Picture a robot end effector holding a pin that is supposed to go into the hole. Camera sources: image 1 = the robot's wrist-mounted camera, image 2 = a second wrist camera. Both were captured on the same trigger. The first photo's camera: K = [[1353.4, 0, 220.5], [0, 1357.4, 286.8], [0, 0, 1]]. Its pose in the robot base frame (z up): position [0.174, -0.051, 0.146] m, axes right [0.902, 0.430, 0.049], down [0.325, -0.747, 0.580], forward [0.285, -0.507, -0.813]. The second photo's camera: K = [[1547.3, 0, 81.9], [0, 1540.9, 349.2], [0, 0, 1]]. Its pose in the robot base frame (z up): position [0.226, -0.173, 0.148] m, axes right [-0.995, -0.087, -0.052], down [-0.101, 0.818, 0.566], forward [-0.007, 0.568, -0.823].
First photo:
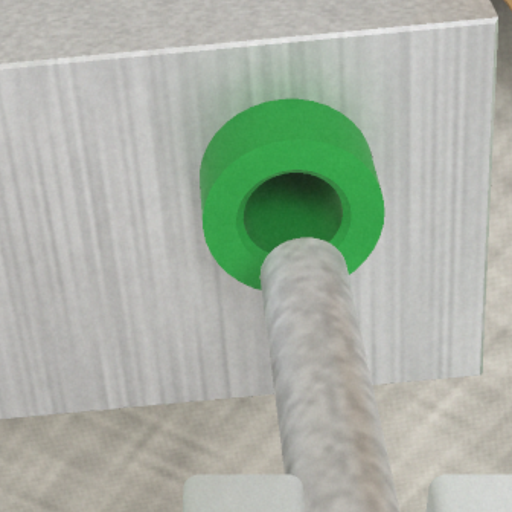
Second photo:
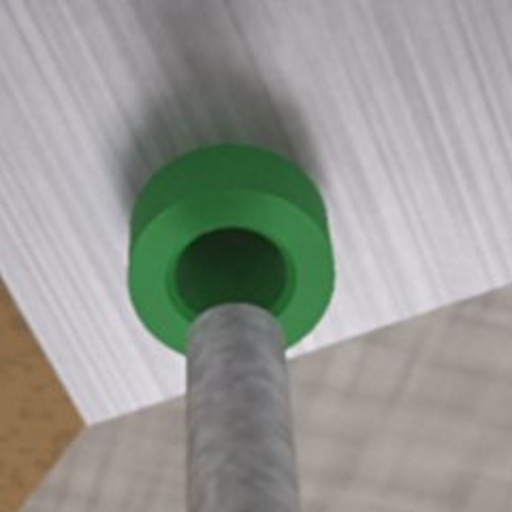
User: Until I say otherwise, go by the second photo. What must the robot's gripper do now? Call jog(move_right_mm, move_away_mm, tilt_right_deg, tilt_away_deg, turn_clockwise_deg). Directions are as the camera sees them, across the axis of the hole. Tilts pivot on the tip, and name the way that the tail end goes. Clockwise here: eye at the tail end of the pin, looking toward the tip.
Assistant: jog(0.0, -0.2, 0, 0, 0)
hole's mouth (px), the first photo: (293, 219)
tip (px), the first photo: (303, 274)
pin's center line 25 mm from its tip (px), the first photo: (337, 473)
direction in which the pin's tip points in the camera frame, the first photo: [-0.05, -0.58, 0.81]
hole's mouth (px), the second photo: (230, 280)
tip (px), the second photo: (234, 344)
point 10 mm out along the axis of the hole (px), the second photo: (234, 349)
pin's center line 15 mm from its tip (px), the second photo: (241, 467)
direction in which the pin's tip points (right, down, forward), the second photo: [0.05, -0.57, 0.82]
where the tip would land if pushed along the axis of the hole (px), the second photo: (231, 282)
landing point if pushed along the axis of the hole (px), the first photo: (293, 217)
